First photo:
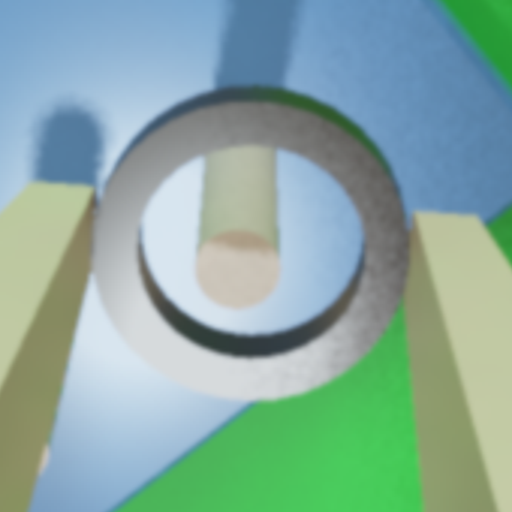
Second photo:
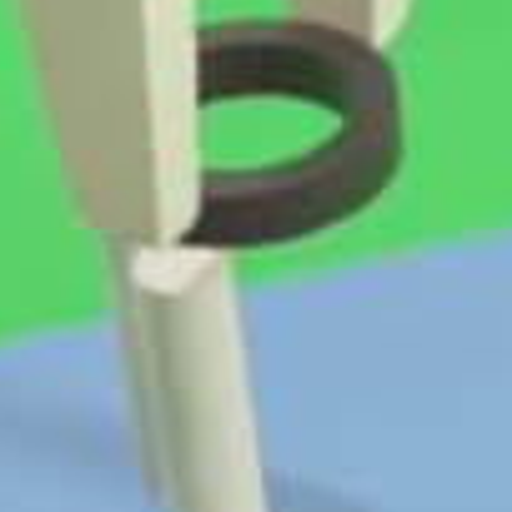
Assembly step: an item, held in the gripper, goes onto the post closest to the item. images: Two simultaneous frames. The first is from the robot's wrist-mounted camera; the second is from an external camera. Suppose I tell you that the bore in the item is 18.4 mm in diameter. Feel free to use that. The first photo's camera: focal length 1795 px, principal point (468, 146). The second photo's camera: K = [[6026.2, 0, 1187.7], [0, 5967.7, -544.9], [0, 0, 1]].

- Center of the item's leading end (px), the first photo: (253, 232)
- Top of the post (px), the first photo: (237, 269)
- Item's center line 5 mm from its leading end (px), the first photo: (251, 252)
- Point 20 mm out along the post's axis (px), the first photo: (235, 359)
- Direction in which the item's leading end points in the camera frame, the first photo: [-0.09, -0.29, 0.95]
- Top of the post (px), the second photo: (180, 263)
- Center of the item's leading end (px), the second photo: (246, 159)
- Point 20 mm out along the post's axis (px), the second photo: (151, 67)
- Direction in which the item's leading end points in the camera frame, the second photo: [0.02, 0.88, 0.47]
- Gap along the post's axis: 13.7 mm
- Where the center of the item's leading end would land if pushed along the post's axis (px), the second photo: (265, 294)
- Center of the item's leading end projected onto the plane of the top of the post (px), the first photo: (253, 179)
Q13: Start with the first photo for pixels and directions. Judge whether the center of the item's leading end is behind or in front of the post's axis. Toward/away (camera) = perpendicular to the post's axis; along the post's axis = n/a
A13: In front
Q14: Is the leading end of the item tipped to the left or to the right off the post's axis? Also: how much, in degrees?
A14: 2° right
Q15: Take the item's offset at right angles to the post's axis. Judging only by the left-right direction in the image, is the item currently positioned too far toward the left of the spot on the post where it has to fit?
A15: No
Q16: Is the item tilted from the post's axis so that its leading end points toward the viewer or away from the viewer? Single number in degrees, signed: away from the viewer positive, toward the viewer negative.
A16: 1
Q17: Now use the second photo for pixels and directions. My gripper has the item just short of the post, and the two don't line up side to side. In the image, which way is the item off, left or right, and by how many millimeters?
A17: Right, 6.4 mm
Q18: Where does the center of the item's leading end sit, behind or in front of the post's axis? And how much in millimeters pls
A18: 6.1 mm in front
